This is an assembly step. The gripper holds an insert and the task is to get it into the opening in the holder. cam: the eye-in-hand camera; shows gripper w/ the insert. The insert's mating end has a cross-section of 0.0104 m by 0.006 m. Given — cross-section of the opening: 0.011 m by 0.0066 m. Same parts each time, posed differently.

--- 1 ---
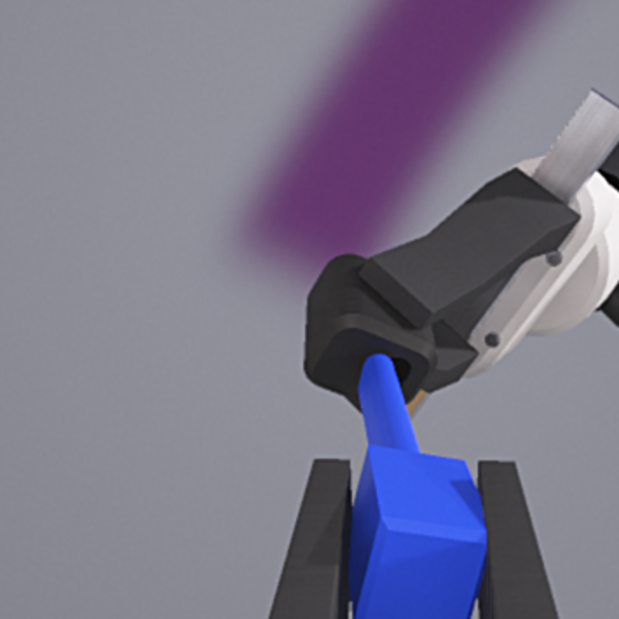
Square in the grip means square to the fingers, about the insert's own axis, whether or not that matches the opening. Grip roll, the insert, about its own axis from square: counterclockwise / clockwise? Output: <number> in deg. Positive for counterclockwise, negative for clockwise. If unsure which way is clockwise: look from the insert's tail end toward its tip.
-14.0
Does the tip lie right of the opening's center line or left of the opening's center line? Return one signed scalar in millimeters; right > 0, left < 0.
-3.1
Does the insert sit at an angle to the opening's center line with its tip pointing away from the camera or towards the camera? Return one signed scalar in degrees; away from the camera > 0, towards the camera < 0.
+16.6
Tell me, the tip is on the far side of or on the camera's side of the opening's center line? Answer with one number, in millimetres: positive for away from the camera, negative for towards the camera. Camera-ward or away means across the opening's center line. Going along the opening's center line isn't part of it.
-2.4
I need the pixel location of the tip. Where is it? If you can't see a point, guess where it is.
[375, 377]
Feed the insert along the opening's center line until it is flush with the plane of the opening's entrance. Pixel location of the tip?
[374, 370]
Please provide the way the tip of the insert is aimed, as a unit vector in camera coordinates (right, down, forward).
[-0.13, -0.16, 0.98]

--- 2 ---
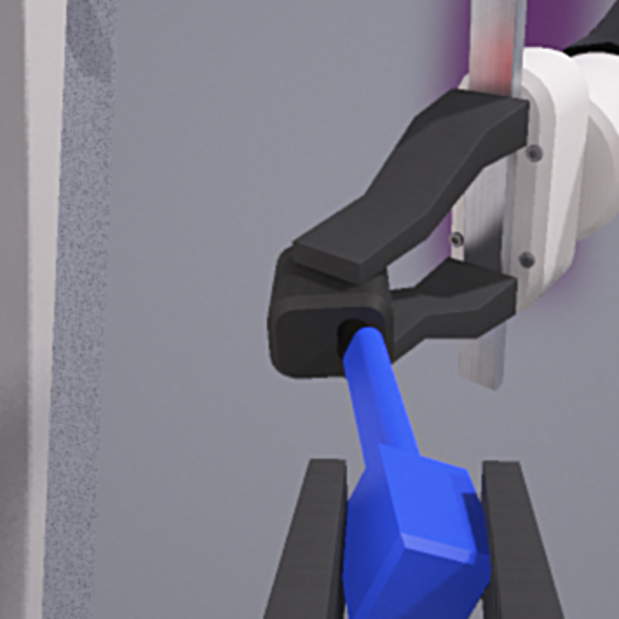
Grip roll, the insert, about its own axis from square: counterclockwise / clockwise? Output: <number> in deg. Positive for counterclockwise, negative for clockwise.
-26.2
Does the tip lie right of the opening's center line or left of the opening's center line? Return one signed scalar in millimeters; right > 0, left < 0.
+1.8
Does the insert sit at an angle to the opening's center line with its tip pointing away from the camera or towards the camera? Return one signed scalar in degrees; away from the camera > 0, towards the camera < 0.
+5.1
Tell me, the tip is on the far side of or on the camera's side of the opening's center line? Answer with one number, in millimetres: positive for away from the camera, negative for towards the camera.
0.0
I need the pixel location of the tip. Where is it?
[362, 349]
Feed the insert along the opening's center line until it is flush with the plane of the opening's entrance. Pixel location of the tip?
[362, 341]
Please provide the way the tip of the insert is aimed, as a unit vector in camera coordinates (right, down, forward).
[-0.18, -0.30, 0.94]
